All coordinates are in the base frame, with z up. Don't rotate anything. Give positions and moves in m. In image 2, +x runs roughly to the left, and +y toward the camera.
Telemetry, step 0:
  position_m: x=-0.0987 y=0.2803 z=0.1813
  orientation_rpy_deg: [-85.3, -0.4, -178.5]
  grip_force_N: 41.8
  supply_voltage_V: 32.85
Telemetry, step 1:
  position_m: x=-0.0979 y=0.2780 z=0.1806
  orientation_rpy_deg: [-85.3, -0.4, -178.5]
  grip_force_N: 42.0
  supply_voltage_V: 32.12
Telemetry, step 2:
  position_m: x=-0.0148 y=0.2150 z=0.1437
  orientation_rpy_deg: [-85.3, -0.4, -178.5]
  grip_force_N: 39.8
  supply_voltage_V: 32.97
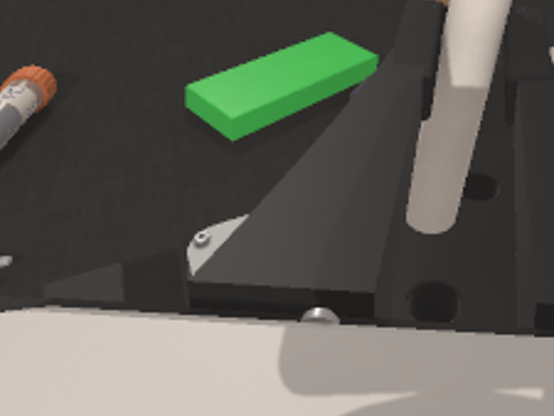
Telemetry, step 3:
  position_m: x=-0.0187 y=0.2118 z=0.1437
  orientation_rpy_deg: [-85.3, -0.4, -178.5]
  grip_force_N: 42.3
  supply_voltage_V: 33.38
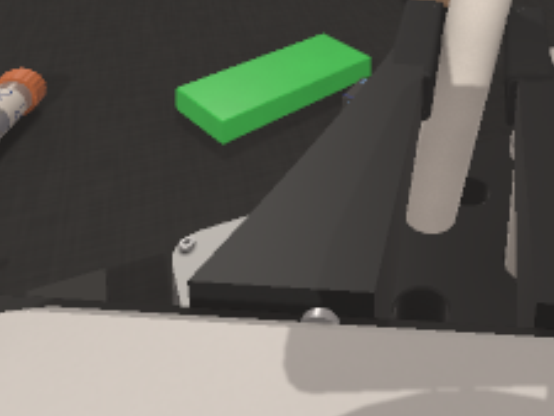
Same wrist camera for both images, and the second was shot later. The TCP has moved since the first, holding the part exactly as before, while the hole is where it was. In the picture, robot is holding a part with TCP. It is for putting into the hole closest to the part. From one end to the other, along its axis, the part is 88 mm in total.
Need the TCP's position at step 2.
x=-0.0148 y=0.2150 z=0.1437
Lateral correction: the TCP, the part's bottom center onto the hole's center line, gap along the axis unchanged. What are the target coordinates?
x=-0.0184 y=0.2108 z=0.1437
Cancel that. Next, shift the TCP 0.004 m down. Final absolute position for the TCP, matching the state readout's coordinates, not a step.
x=-0.0187 y=0.2118 z=0.1397
